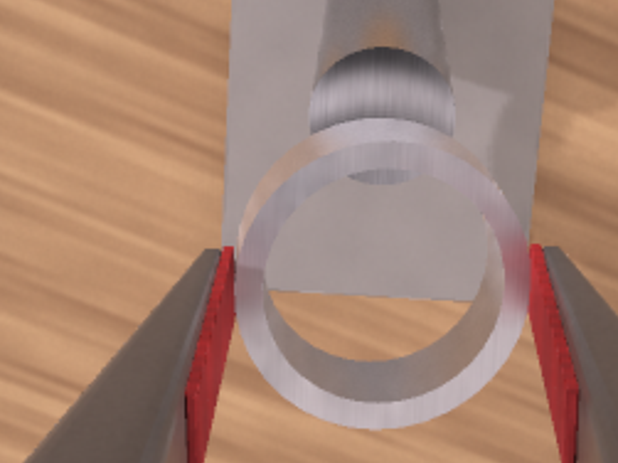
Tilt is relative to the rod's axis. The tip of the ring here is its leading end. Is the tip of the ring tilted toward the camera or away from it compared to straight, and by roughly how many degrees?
Away from the camera, 7.5°
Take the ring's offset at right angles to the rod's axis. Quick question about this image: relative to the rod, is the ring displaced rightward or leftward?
It's displaced leftward.
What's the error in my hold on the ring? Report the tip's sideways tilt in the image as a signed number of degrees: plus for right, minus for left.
-5.6°
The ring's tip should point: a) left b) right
b
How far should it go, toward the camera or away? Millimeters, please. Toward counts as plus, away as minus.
+18.1 mm
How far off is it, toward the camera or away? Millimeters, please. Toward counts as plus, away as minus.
-18.1 mm
